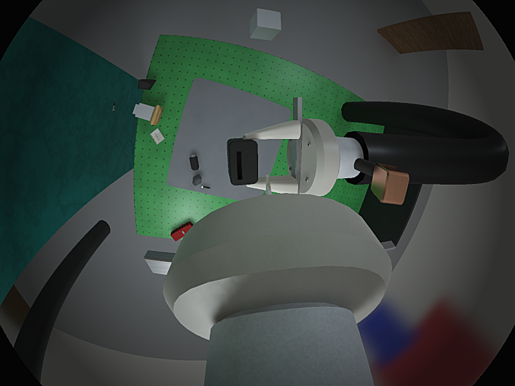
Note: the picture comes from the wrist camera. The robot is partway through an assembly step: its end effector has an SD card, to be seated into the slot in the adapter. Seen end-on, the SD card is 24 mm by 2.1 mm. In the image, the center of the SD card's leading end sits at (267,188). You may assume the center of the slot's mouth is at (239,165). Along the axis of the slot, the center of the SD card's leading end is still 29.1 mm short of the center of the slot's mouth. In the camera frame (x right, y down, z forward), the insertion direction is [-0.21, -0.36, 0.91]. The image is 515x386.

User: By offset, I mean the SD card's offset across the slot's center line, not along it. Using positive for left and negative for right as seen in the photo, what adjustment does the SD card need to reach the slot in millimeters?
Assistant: +18 mm
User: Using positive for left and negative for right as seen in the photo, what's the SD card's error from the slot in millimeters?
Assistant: -18 mm
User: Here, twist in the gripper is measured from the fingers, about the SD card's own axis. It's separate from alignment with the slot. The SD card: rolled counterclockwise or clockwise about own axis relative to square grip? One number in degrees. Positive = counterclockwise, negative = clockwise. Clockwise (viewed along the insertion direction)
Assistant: 0
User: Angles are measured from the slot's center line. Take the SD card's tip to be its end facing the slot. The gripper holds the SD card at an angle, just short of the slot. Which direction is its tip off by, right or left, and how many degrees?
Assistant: Right, 11 degrees
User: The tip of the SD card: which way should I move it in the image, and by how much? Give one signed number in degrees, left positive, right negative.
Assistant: 11°
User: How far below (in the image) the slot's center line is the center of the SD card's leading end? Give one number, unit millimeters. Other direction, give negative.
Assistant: 13
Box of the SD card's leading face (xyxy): [265, 174, 268, 202]
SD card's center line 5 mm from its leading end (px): (267,191)
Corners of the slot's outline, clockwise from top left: (236,151), (241,151), (242,179), (237,179)
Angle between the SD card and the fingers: 0 degrees
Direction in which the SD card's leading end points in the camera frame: [-0.01, -0.47, 0.88]
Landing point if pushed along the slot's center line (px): (258,178)
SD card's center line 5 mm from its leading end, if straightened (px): (268,191)
